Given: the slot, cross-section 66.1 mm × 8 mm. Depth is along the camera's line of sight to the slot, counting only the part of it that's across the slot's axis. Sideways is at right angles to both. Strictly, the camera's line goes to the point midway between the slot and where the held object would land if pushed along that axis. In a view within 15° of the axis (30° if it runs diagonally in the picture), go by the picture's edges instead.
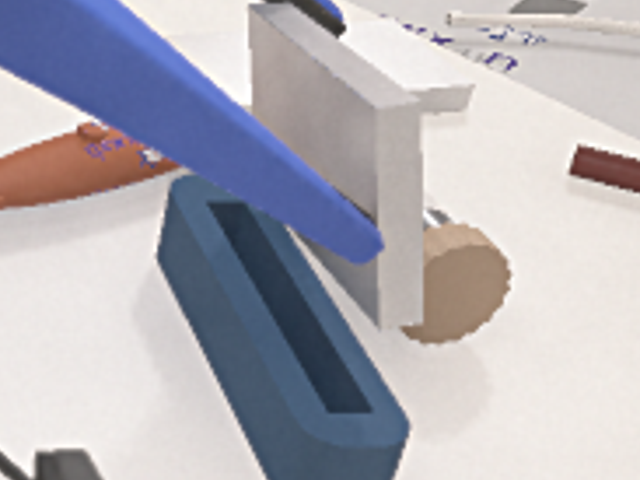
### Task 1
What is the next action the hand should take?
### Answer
Tilt the grasped slat's top 15° to the right and 5° nearer to the camera, pivoting on its lower end. Roll it 3° anticlockwise, as seen from its top. Shift the grasped slat 6 mm to the left and 4 mm nearer to the camera. Then slide it straight in.
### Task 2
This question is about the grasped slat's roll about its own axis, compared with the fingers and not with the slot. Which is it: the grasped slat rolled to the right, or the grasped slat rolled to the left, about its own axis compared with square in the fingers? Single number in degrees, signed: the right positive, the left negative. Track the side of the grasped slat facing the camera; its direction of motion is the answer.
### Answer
15
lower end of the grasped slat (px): x=330, y=250
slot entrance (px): x=282, y=297
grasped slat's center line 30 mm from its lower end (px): x=326, y=87
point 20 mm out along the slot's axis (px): x=307, y=201
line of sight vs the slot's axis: 58°
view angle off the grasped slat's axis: 66°
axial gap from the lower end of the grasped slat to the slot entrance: 9 mm
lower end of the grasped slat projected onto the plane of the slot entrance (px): x=318, y=294
